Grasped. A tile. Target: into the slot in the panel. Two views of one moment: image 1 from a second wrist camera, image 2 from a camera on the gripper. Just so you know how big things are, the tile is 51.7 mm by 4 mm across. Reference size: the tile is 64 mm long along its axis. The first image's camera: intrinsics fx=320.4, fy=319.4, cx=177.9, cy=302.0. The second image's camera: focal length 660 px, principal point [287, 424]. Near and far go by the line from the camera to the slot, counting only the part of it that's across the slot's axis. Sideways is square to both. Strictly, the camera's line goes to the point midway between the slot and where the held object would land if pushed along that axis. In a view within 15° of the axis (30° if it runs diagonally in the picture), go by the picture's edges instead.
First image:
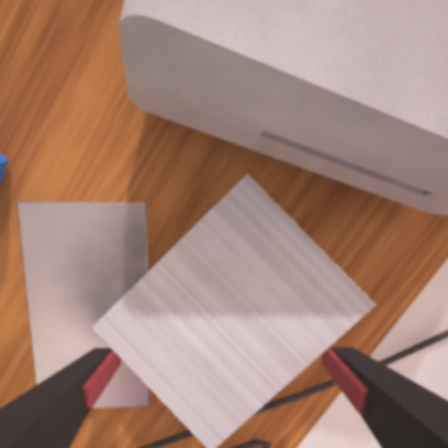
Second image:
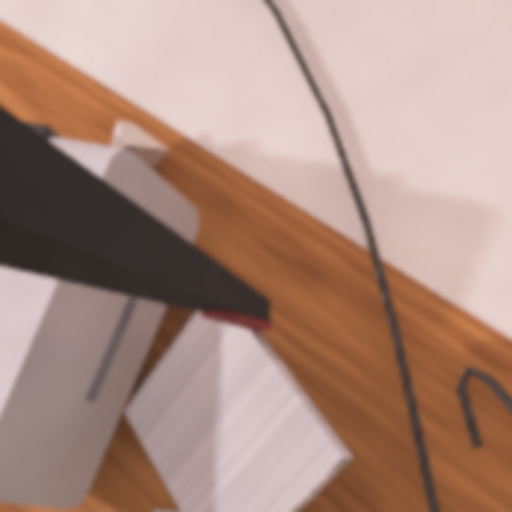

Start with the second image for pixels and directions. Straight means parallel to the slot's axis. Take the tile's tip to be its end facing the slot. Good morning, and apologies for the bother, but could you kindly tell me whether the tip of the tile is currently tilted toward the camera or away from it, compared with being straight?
Away

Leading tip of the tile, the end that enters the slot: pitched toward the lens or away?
Away

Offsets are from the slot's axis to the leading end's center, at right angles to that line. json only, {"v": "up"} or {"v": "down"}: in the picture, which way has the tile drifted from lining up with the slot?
{"v": "down"}

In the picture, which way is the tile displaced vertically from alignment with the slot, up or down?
Down

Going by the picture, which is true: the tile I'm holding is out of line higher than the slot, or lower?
lower

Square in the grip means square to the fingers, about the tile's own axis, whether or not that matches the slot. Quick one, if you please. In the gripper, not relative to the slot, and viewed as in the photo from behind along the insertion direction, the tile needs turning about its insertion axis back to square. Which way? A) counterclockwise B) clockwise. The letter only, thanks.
A

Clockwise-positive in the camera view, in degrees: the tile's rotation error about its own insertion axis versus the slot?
-14.5°

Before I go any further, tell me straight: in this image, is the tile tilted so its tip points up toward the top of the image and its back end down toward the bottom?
Yes

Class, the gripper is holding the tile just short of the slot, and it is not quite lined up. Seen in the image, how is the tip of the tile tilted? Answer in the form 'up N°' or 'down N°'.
up 29.2°

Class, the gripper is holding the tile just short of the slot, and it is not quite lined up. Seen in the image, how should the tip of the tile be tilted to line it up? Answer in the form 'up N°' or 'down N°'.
down 29.2°
